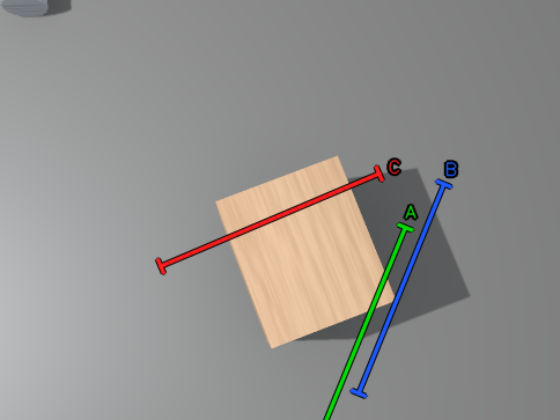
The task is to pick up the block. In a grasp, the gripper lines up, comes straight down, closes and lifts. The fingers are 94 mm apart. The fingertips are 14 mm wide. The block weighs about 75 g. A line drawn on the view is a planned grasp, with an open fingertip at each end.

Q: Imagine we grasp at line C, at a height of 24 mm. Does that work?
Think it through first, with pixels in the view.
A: Open fingertips: (160, 266) and (379, 173)
Way in: clear.
The fingers overlap it by 23 mm from their tips.
Width at the pads: 46 mm
Once gripped, the pads press on it head-on.
Weight: about 75 g
Center of mass: (299, 256), 18 mm horizontally from the middle of where it's gripped
The pads can hold that.
Answer: Yes.
